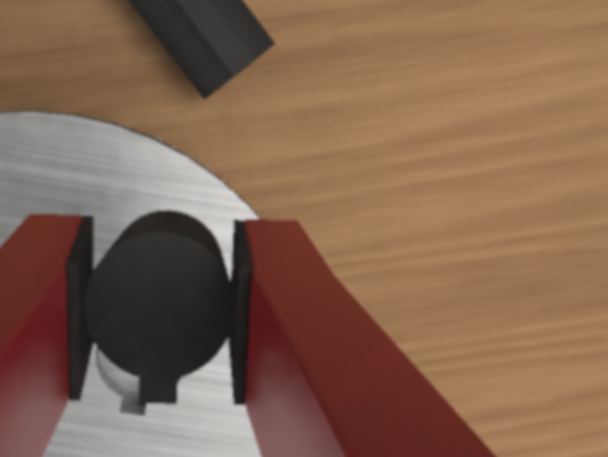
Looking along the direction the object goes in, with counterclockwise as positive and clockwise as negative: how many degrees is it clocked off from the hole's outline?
7.4°

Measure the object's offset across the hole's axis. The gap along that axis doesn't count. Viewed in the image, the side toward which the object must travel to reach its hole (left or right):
Left

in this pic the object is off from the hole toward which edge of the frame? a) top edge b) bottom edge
a
